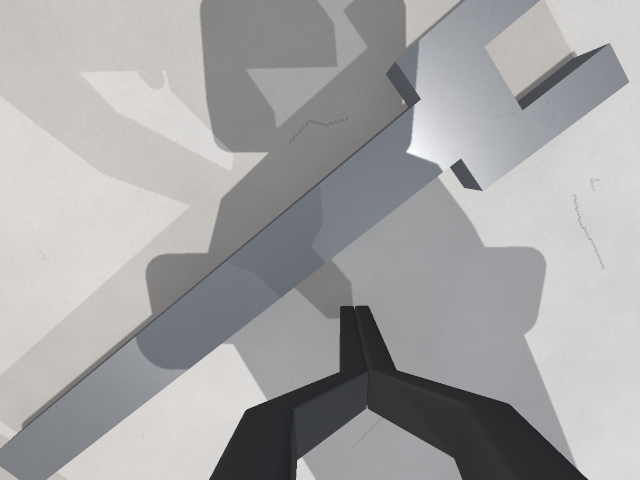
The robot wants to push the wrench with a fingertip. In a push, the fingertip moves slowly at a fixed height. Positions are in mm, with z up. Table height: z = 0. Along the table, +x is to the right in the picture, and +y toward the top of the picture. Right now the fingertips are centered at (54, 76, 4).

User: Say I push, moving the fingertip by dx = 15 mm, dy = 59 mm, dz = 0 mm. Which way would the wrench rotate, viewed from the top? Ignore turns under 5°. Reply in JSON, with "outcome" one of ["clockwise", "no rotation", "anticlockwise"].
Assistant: {"outcome": "anticlockwise"}

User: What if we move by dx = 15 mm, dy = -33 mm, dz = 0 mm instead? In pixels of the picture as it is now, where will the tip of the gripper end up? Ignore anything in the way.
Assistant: (395, 411)
